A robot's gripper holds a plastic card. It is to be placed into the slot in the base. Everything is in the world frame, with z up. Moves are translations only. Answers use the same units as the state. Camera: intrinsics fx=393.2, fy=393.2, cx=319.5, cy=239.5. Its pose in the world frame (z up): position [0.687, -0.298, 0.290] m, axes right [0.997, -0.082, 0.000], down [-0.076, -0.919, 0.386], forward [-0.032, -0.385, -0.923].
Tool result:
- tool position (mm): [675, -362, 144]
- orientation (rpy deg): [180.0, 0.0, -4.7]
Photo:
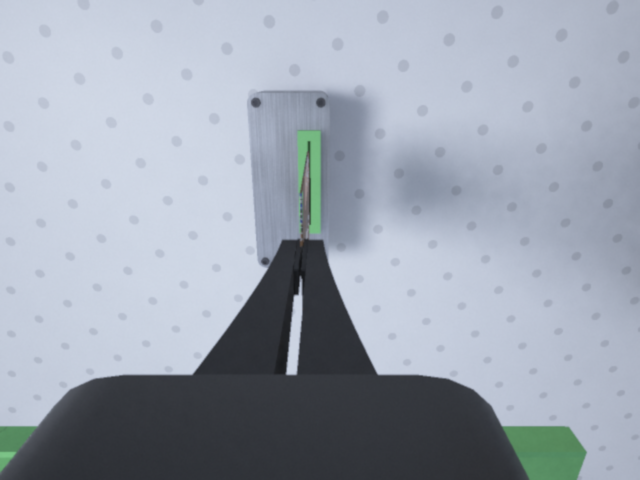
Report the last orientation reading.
[180.0, 0.0, -4.7]

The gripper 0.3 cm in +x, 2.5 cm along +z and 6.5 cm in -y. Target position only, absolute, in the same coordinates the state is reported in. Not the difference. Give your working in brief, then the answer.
Now at [675, -362, 144]
Move by [3, -65, 25]
x: 675 + 3 = 678
y: -362 - 65 = -427
z: 144 + 25 = 169
Answer: [678, -427, 169]

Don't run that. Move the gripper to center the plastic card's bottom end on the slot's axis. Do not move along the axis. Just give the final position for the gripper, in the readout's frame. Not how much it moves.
[675, -360, 144]
